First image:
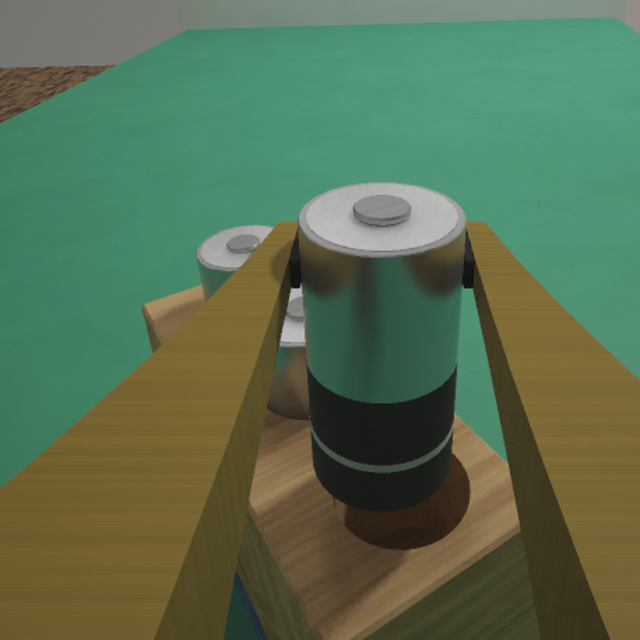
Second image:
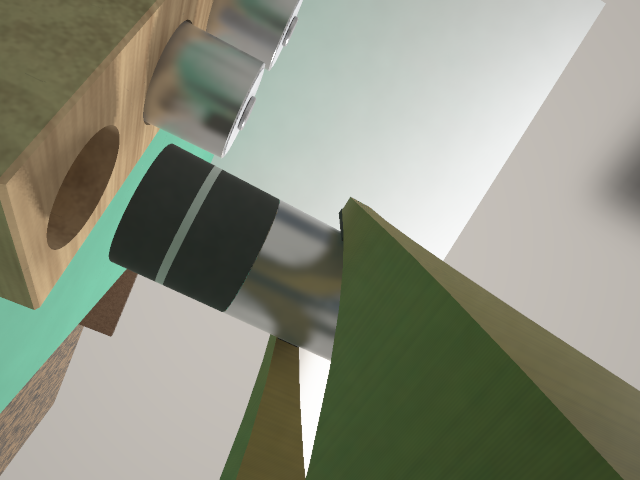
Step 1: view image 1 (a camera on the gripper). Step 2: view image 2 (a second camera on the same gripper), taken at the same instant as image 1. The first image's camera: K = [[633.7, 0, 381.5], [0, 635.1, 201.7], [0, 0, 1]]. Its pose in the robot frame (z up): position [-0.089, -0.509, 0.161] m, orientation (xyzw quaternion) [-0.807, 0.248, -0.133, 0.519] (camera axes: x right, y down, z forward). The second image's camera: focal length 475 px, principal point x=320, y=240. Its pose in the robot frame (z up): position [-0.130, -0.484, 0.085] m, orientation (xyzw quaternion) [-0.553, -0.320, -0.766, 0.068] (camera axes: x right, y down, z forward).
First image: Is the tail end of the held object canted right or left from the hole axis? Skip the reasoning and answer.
right

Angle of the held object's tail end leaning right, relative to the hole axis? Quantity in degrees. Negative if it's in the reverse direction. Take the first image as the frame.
2.5

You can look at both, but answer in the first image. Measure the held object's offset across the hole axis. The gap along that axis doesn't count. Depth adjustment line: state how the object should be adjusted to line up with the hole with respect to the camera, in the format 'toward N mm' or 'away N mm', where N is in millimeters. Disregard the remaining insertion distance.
away 2.0 mm

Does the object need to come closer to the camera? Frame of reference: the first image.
No.

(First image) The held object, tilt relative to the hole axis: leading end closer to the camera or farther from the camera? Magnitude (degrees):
0.3 deg closer
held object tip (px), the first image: x=382, y=453
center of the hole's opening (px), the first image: x=401, y=486
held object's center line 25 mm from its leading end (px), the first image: x=382, y=345
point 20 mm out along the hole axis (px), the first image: x=397, y=409
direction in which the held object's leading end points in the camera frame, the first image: [0.00, 0.91, 0.42]
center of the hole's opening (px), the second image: x=86, y=187
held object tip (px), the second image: x=141, y=201
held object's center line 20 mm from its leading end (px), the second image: x=233, y=246
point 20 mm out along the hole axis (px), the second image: x=180, y=229
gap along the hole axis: 11.1 mm
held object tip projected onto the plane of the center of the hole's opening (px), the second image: x=86, y=176
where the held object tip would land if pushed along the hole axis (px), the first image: x=384, y=495
